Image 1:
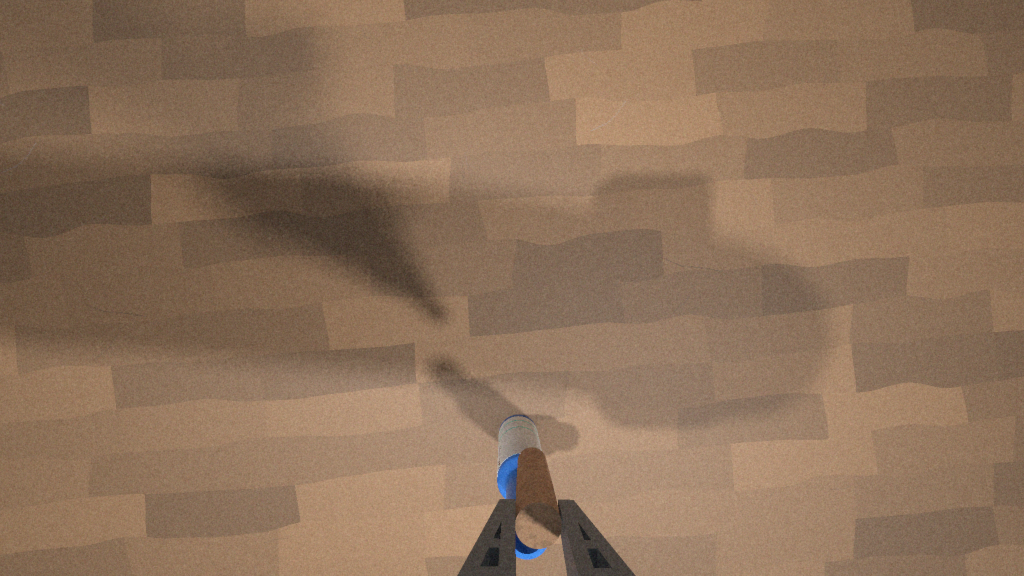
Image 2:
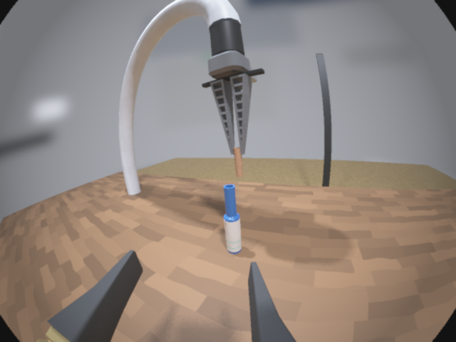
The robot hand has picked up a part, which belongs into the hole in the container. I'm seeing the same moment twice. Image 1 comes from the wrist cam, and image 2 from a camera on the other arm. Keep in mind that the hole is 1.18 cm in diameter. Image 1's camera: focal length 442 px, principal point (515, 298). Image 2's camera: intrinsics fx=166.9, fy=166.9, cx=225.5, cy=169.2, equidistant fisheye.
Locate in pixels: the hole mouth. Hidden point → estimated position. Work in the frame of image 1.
(527, 538)
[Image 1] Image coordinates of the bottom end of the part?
(531, 461)
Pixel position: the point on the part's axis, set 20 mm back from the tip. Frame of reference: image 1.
(534, 485)
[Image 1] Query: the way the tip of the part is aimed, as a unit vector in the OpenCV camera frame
[0.00, -0.01, 1.00]
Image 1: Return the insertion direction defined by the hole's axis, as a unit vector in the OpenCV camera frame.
[-0.02, -0.03, 1.00]
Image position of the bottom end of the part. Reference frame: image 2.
(239, 176)
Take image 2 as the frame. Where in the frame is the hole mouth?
(229, 186)
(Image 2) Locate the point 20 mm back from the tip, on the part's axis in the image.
(238, 163)
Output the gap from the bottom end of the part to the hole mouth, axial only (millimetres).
5.5
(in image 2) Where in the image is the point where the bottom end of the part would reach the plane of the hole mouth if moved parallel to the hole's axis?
(239, 179)
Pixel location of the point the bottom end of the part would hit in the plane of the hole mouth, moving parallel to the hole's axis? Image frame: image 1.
(531, 455)
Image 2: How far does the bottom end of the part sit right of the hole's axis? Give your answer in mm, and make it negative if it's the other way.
+16.4
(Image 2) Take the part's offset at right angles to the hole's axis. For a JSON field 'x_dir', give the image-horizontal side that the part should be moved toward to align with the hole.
left
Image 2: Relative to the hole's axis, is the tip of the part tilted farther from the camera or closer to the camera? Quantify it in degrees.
2° closer
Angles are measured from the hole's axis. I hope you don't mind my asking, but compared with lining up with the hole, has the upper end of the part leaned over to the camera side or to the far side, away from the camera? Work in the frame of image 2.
Far side
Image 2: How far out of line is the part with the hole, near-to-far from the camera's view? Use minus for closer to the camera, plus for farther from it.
+26.8 mm
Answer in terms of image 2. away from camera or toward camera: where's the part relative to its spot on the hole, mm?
away from camera, 26.8 mm
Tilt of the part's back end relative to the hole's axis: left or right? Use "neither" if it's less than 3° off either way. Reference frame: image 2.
neither
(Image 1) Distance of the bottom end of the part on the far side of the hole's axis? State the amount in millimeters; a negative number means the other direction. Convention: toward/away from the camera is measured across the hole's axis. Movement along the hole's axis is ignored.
-31.0
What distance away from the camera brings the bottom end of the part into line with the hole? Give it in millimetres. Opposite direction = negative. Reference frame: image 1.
+31.0
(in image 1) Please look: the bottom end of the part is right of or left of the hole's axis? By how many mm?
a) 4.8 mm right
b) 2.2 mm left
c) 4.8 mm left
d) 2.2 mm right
a
